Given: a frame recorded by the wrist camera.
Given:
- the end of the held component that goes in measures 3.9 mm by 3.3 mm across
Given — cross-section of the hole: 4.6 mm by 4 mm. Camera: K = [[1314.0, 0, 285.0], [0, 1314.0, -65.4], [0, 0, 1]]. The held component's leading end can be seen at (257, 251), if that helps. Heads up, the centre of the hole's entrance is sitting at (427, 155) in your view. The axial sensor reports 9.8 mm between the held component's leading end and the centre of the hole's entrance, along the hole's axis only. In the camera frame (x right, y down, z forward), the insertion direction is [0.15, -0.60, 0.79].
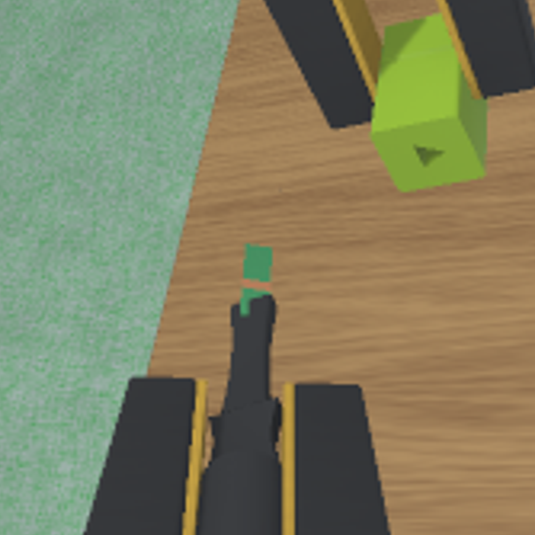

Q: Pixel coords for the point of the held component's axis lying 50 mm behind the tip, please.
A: (239, 523)
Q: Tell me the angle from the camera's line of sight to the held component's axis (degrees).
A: 34°
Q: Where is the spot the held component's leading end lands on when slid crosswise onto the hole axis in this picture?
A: (423, 208)
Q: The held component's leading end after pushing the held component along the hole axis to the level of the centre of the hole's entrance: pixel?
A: (268, 199)
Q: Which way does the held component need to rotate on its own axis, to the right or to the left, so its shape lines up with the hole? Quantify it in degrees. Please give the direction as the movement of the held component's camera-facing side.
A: Unclear from this view: somewhere between 23° left and 16° right. A closer look or another angle would help.
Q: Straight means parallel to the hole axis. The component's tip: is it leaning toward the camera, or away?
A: away
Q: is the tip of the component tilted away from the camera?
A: yes
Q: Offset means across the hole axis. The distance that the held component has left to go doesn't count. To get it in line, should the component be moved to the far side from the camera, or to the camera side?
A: To the camera side, 15 mm.
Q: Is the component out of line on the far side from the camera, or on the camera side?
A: On the far side from the camera, 15 mm.
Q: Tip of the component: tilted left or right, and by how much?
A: Left by 6°
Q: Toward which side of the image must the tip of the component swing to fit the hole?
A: Right
